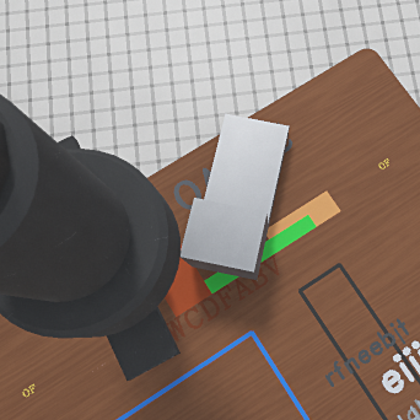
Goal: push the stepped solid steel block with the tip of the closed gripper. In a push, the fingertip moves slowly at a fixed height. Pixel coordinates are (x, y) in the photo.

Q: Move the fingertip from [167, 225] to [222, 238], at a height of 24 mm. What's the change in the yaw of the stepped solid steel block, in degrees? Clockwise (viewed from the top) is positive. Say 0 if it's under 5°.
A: -23
